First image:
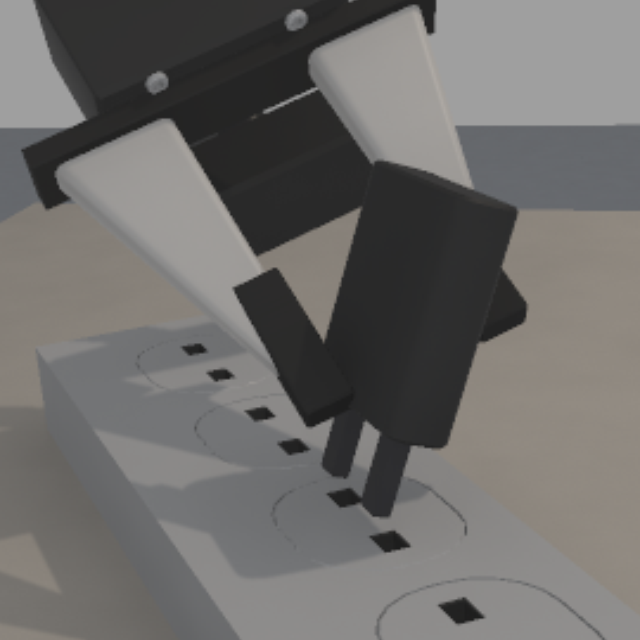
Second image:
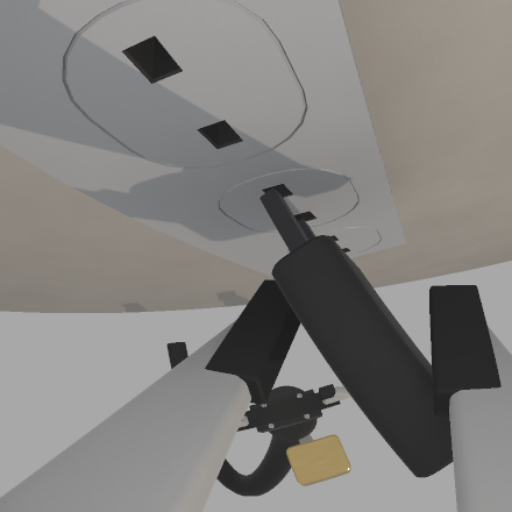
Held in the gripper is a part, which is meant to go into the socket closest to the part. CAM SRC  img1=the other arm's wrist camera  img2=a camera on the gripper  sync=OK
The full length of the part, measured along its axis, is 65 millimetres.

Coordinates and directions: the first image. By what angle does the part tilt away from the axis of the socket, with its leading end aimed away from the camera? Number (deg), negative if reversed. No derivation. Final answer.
-9
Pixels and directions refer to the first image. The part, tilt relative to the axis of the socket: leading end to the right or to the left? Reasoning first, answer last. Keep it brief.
Leading end at (353, 492)
50 mm back along its center line: (421, 256)
If it were straight, that would be at (340, 256)
The difference has a component of 82.7 px to the right
At about 5.19 px/mm, that's 82.7 / 5.19 = 15.9 mm
Its back end leans asin(15.9 / 50) = 19° that way, so its leading end points to the left
Answer: Left
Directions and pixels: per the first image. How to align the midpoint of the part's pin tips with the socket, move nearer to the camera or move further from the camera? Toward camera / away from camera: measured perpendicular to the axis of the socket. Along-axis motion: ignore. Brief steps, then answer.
The first image: leading end at (353, 492), socket at (367, 518)
The second image: leading end at (286, 212), socket at (292, 206)
Let g be the gap along the axis, d the offset away from the first image's camera, and s the offset to the right in the first image
s ≈ -2.5 mm
In the first image it looks 5.6 mm out along the axis: 0.89 g + 0.45 d = 5.6
In the second image it looks 1.2 mm out along the axis: 0.93 g - 0.36 d + 0.04 s = 1.2
Solving: g = 3.5 mm, d = 5.5 mm
Answer: Nearer
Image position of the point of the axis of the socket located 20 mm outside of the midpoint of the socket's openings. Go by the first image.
(362, 428)
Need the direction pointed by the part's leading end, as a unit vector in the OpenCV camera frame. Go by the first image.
[-0.25, 0.93, 0.27]
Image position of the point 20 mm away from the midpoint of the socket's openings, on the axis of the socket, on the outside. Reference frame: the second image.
(306, 278)
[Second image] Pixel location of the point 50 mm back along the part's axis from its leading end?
(403, 384)
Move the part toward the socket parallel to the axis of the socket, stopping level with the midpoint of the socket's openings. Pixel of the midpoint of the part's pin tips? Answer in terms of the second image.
(284, 199)
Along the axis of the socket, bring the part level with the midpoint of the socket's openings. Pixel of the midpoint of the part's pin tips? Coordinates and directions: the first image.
(354, 507)
